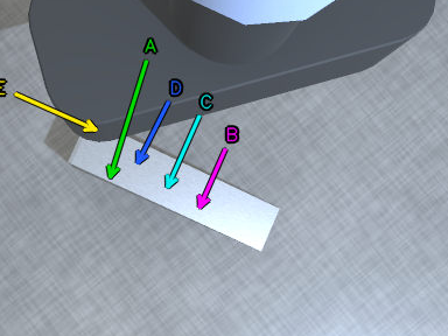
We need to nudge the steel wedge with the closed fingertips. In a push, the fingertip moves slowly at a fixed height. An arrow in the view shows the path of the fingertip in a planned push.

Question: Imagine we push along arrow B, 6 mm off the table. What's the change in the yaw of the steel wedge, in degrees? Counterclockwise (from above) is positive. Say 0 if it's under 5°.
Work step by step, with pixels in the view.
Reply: The push goes from (225, 149) to (200, 206).
In the view, it goes mostly down.
The center of mass is at (151, 176).
The push's line passes right of the center of mass.
Pushing down, right of the center of mass, turns it clockwise.
Answer: -23
